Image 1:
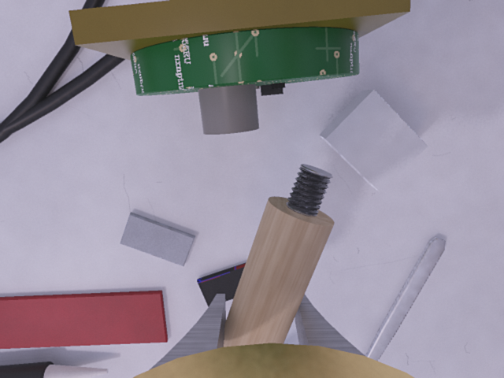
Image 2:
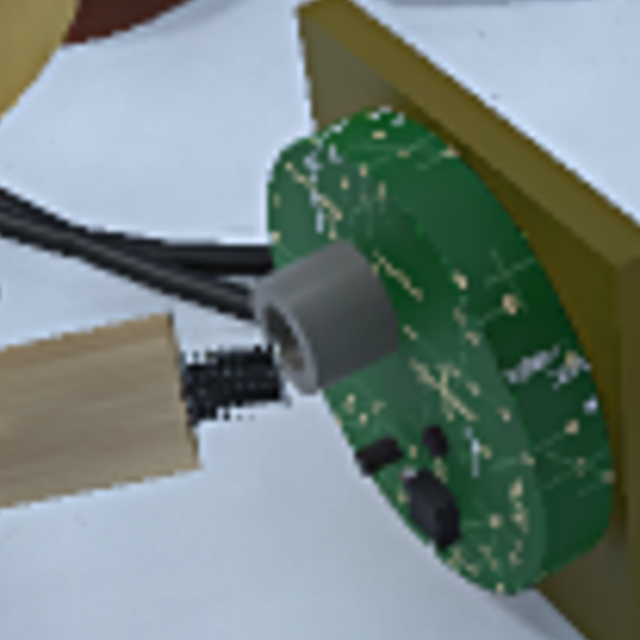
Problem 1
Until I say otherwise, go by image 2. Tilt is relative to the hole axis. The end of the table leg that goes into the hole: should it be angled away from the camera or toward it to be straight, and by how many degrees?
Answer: Away from the camera, 17°
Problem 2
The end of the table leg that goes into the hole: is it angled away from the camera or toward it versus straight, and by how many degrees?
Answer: Toward the camera, 17°
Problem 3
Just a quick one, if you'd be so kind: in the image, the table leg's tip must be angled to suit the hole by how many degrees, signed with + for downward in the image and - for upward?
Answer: -16°
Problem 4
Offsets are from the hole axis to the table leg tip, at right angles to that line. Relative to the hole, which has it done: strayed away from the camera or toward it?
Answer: toward
